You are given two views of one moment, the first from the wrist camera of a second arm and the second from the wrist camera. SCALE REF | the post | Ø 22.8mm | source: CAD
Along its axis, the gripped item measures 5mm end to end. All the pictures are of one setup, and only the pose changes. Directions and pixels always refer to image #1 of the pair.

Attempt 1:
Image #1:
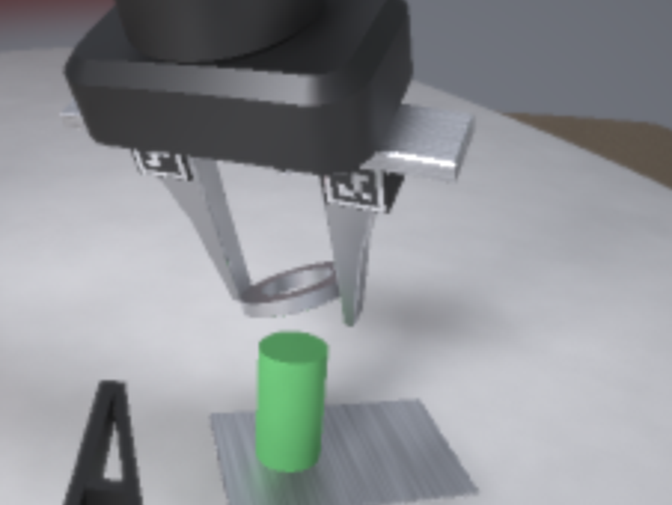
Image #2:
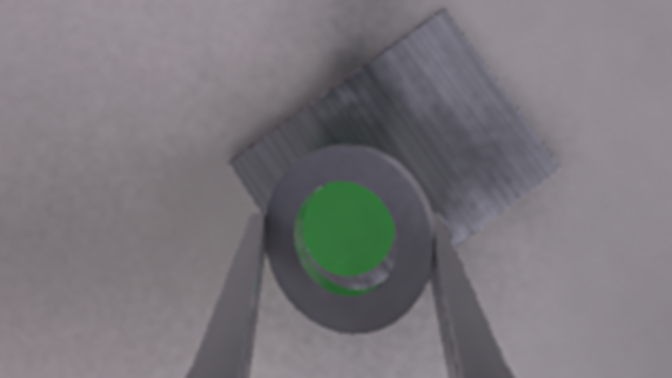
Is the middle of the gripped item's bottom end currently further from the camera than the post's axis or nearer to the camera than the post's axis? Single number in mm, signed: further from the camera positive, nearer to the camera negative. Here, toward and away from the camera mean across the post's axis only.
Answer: 2.5
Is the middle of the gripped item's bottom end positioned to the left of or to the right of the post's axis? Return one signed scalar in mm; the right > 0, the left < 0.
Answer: 1.3
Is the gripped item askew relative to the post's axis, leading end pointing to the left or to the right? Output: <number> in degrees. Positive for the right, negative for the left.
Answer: 19
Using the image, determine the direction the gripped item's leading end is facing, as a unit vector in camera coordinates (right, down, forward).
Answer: [0.27, 0.91, 0.32]

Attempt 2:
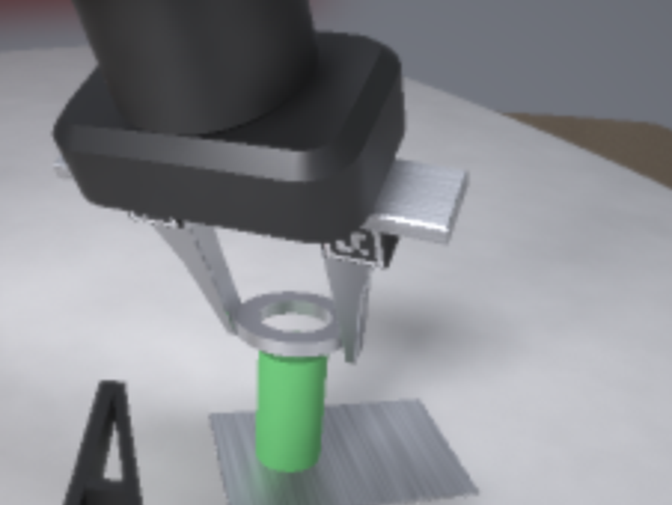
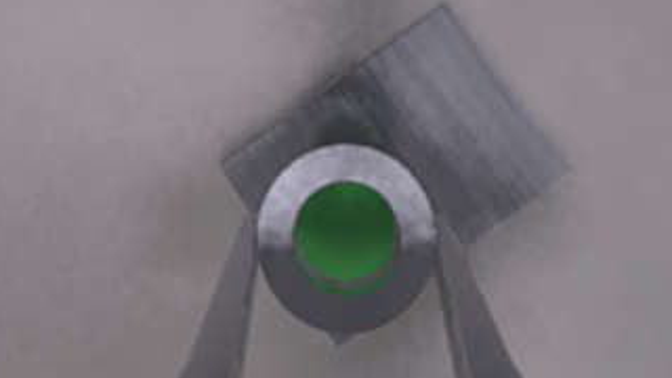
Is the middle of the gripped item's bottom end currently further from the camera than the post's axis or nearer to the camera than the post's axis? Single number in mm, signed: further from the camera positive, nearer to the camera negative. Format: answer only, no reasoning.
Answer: 0.0
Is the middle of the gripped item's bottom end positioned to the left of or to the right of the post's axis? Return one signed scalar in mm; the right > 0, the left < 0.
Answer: 0.0
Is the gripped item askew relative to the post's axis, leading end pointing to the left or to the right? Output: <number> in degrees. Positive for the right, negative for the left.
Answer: 0
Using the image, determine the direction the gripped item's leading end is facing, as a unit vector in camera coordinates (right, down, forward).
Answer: [-0.05, 0.88, 0.48]

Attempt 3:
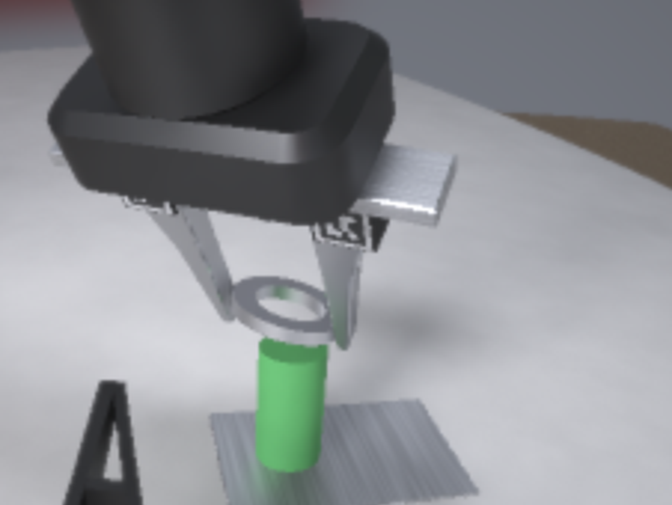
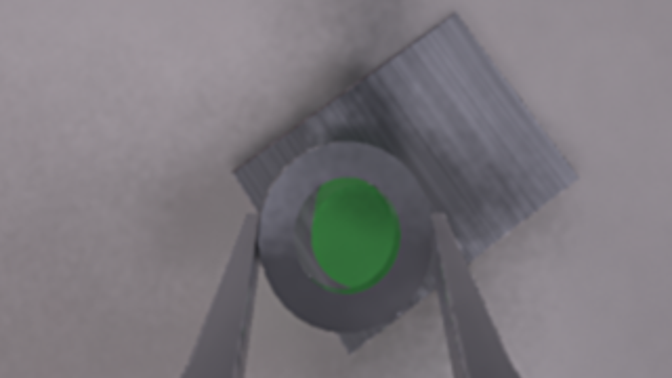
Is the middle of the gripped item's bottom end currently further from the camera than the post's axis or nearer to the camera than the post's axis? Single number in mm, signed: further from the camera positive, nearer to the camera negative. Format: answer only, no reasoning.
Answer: 4.1
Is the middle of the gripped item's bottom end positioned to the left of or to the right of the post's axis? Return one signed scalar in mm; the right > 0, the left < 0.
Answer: -2.7
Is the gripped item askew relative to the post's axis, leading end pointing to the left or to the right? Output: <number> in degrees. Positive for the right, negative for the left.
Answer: -11
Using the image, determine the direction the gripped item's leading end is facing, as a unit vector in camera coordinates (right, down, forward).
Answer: [-0.25, 0.84, 0.48]

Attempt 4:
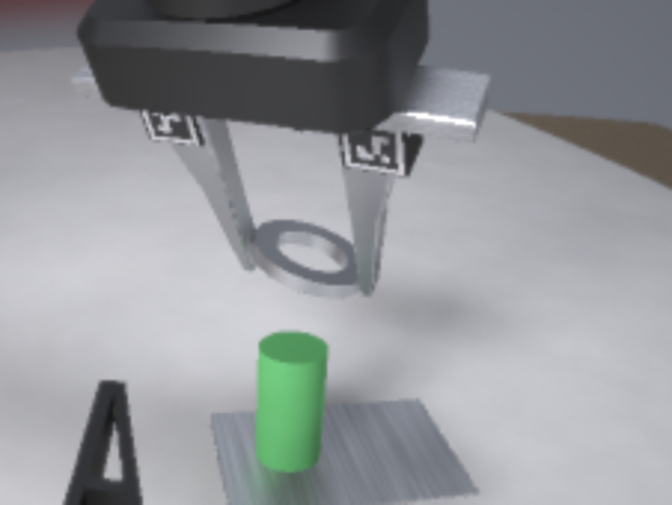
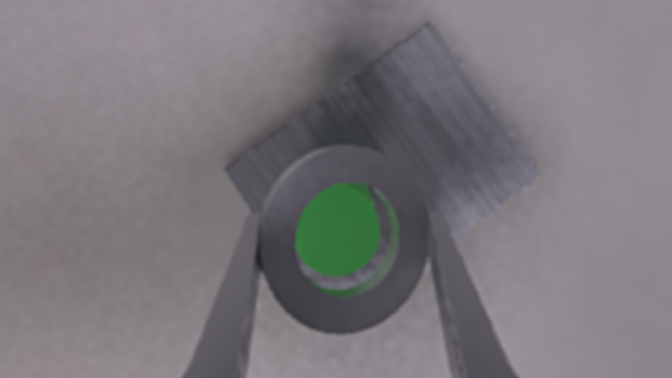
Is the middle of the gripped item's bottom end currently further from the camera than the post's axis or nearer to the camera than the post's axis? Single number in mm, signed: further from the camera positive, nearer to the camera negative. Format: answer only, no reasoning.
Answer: 4.6
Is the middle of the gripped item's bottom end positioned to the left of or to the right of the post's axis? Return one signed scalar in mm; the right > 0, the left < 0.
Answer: 2.9
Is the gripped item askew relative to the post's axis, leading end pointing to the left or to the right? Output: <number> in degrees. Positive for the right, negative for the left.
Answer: -15
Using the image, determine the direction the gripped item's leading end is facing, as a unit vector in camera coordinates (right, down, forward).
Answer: [-0.30, 0.77, 0.57]
